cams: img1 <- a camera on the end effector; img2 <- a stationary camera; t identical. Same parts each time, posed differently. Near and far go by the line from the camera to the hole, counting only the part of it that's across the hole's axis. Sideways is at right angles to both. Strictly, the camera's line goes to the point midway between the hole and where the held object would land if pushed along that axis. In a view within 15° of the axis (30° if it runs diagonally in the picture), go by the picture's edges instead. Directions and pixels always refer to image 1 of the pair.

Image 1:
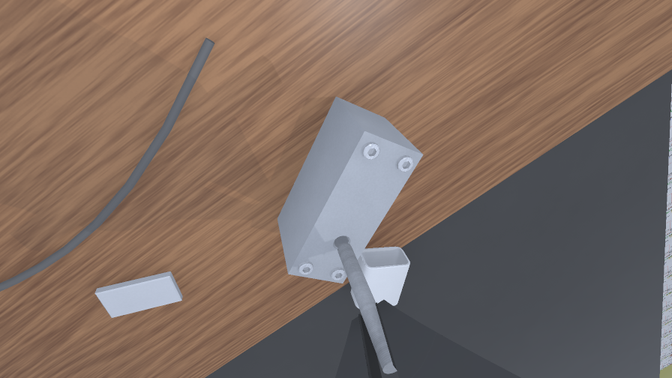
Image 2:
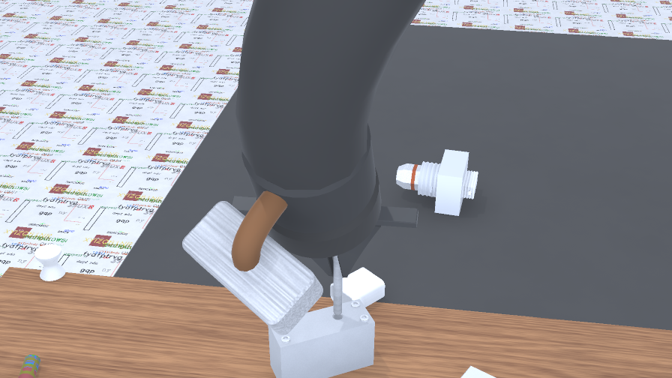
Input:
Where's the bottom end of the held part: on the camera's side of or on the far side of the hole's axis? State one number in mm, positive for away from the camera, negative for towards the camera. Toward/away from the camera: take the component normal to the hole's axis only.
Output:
0.0

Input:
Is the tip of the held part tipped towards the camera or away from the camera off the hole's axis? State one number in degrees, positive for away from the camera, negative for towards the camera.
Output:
0

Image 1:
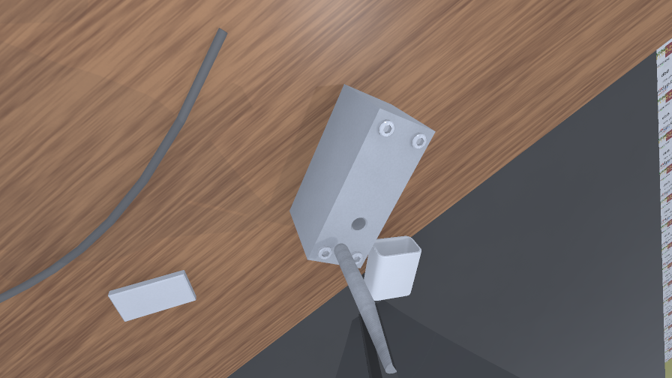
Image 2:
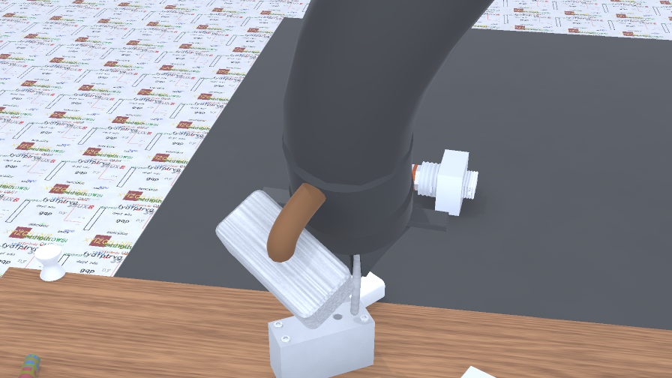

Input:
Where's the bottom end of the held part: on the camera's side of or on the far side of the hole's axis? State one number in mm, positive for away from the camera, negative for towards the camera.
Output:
1.0

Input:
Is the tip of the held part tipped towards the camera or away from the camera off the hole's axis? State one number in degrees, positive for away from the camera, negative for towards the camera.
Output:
-2
